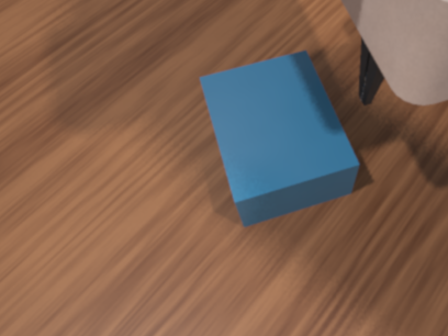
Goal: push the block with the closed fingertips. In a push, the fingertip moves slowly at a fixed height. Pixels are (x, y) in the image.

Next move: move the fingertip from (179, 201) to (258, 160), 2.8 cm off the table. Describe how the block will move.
It slides, and turns counterclockwise by about 10° (seen from above).
